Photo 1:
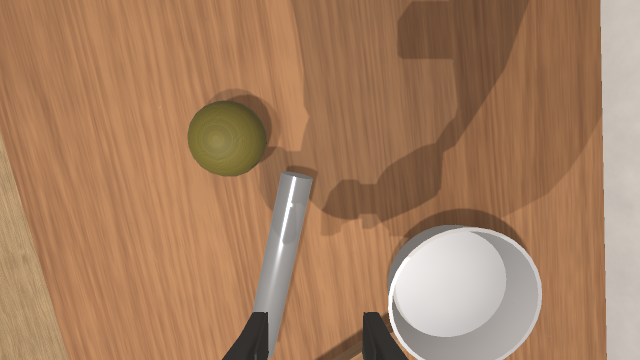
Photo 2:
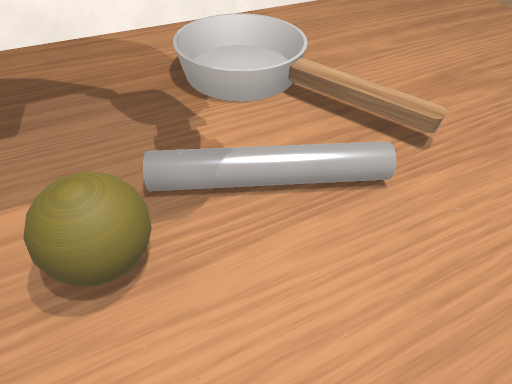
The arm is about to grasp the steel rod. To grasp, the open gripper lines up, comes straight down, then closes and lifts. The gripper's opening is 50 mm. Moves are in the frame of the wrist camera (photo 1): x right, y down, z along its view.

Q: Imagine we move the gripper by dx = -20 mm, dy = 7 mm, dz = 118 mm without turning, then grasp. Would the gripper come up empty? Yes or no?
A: Yes

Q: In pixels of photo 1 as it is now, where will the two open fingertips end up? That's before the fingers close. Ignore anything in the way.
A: [268, 274] and [322, 274]

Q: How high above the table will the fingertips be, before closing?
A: 21 mm

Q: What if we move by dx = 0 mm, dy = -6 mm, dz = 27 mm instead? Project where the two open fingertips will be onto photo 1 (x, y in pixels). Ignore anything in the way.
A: [275, 300] and [356, 300]

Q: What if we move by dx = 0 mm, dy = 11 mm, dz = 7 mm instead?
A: [270, 345] and [360, 345]

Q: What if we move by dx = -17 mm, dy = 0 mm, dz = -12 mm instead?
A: [228, 345] and [330, 345]

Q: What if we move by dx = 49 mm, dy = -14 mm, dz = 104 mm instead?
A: [344, 255] and [401, 255]

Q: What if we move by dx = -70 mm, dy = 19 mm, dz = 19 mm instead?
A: [156, 348] and [241, 348]

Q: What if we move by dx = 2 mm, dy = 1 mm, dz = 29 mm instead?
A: [279, 310] and [358, 310]
